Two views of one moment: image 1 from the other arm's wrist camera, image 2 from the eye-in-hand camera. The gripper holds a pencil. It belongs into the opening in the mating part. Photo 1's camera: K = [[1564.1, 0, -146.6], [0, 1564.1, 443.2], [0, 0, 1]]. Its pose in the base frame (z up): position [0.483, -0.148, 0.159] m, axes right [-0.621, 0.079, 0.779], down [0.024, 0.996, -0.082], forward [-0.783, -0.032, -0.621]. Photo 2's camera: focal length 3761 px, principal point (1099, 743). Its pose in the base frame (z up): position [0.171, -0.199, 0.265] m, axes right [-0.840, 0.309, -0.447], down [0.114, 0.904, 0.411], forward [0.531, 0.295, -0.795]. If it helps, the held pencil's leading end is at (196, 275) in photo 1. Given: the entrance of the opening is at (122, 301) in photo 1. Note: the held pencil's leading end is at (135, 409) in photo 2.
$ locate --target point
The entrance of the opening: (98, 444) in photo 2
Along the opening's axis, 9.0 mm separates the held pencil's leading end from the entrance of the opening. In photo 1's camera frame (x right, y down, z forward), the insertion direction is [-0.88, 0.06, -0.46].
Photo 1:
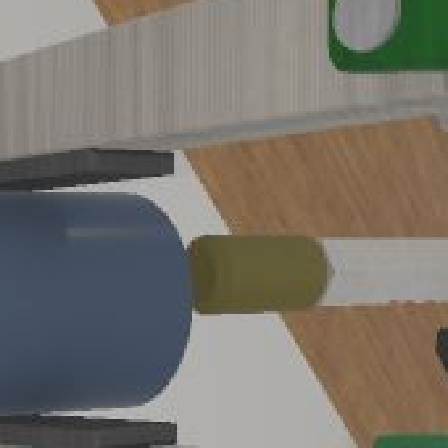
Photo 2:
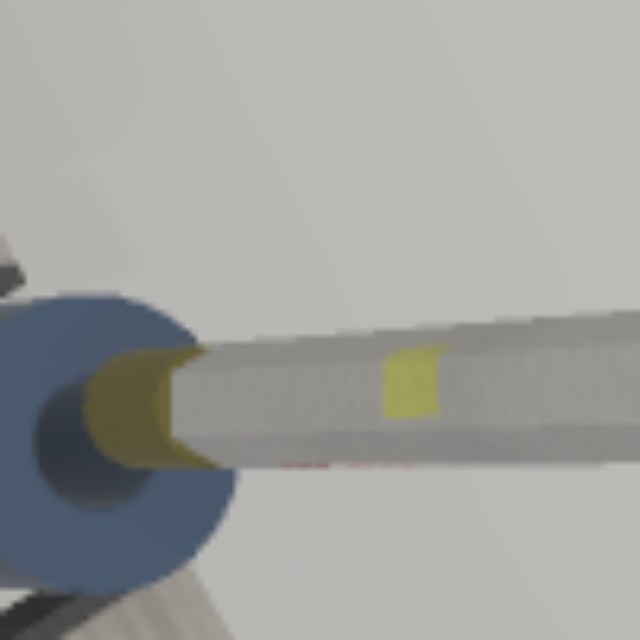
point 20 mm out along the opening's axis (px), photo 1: (286, 296)
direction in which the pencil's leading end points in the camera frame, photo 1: [-0.88, 0.06, -0.46]
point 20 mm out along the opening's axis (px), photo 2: (218, 441)
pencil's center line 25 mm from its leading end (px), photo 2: (297, 402)
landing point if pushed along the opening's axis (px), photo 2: (84, 412)
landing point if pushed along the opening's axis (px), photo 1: (120, 276)

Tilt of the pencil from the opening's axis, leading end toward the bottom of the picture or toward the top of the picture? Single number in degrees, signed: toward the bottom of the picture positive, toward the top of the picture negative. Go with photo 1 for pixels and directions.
0

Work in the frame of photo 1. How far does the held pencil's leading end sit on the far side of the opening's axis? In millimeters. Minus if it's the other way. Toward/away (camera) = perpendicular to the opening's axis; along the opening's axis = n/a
0.3

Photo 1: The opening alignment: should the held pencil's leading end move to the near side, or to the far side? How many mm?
0.3 mm to the near side

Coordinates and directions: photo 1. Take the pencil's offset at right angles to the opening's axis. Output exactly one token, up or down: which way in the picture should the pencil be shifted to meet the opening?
down

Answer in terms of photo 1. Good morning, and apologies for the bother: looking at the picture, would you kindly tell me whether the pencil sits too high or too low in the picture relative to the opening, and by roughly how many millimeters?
Too high, by 2.3 mm

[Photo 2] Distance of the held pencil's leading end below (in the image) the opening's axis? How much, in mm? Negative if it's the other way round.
-2.1

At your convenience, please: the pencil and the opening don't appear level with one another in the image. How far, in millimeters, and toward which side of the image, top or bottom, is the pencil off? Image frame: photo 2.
Toward the top, 2.1 mm
